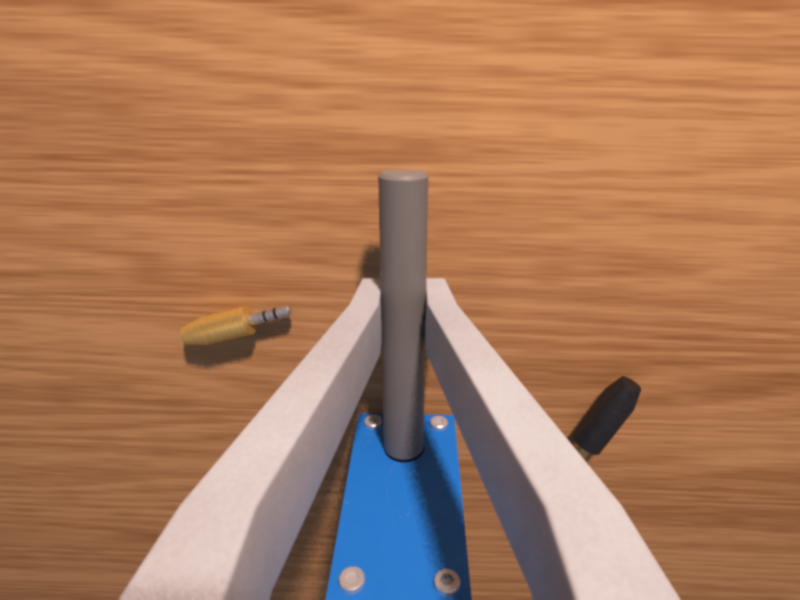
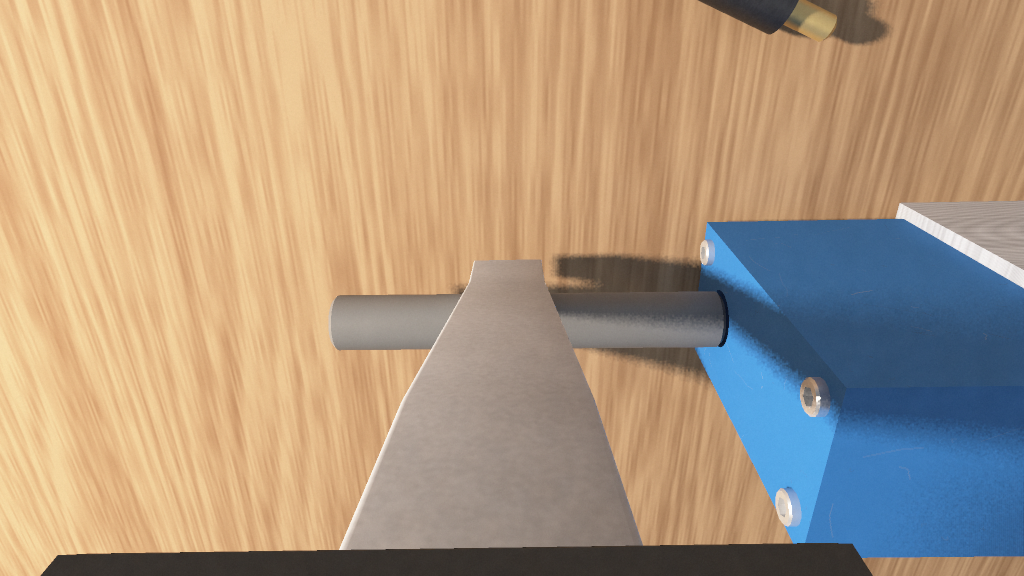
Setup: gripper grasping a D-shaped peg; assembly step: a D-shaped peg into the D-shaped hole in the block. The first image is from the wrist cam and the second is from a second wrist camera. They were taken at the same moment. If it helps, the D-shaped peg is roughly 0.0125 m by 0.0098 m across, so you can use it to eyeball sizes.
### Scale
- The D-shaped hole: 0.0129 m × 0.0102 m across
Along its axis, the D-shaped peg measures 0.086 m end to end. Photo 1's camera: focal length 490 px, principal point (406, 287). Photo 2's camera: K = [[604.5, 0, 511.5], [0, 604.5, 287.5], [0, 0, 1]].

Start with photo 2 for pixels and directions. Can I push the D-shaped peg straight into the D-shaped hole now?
Yes. It's lined up and straight, so push it straight in.
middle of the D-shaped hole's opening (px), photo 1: (404, 447)
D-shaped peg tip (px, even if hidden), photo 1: (403, 447)
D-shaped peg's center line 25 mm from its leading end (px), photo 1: (403, 381)
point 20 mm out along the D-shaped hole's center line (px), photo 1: (404, 395)
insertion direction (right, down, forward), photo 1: [0.00, 0.91, 0.41]
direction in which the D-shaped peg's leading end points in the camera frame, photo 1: [0.00, 0.92, 0.40]
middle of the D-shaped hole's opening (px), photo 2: (719, 318)
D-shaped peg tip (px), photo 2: (718, 319)
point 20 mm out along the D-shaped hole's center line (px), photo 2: (629, 319)
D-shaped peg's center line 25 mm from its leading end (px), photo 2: (606, 320)
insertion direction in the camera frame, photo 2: [1.00, -0.02, -0.01]
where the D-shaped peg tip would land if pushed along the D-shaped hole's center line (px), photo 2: (719, 319)
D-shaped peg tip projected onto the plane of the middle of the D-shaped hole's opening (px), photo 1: (403, 447)
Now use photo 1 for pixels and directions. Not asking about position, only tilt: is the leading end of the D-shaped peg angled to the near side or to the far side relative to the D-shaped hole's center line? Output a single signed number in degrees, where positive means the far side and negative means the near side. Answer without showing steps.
-0.6
